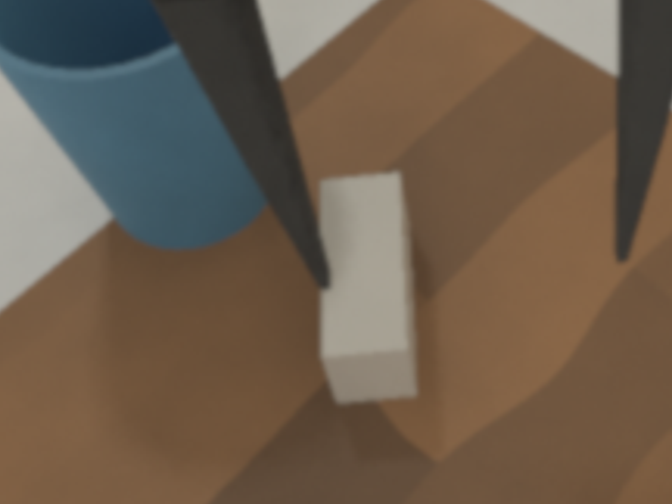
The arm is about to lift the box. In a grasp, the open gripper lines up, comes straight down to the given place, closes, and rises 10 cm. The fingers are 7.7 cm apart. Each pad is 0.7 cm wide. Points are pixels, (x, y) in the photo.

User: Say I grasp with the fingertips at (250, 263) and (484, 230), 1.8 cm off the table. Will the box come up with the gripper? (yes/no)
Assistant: yes
